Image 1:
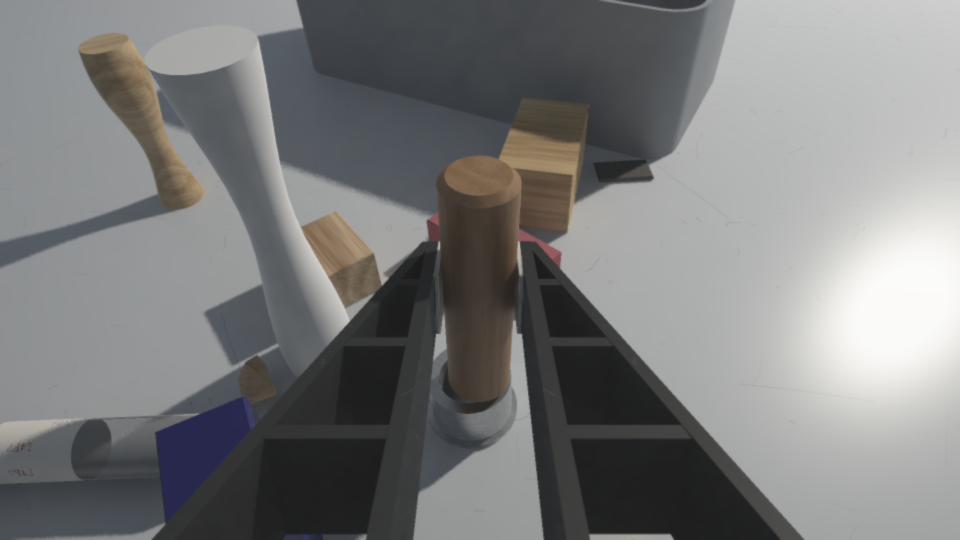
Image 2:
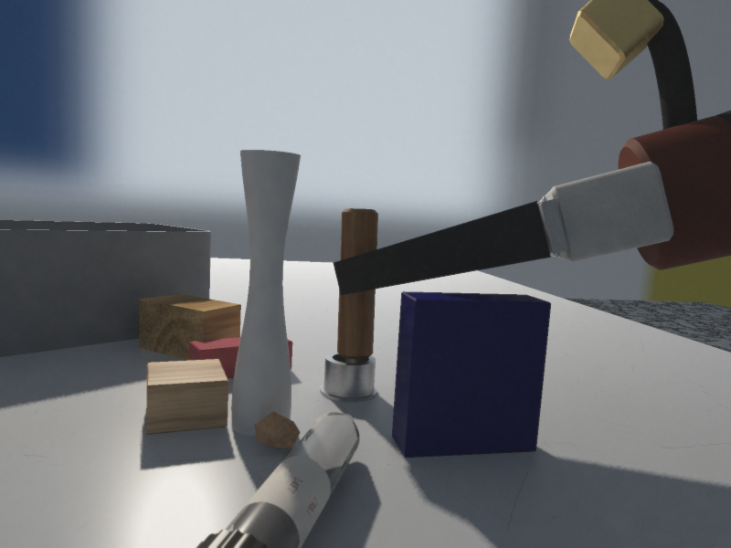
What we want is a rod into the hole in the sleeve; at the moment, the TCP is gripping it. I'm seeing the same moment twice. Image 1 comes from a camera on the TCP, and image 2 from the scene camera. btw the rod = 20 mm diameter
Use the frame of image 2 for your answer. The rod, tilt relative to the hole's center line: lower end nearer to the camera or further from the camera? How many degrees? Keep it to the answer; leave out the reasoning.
Nearer, 3 degrees

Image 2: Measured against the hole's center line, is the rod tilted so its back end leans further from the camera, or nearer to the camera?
Further

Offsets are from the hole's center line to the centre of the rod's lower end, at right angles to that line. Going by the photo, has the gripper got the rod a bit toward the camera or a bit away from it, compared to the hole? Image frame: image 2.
A bit away from the camera, 2.8 mm.

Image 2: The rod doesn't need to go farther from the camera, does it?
No, it doesn't.
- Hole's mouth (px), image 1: [469, 376]
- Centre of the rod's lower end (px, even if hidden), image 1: [479, 379]
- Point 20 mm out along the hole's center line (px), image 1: [465, 339]
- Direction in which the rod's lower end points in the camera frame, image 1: [0.00, 0.72, 0.69]
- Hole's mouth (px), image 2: [350, 357]
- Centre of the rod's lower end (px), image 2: [354, 355]
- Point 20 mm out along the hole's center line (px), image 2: [352, 322]
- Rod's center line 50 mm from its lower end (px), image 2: [358, 265]
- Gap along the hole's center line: 0.6 mm
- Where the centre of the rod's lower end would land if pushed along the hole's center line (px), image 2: [354, 356]
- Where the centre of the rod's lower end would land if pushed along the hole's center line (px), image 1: [479, 380]

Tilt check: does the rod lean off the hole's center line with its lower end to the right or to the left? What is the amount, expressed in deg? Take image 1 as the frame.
Left, 2 degrees

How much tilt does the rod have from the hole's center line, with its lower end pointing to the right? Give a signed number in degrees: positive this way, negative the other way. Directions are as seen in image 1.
-2
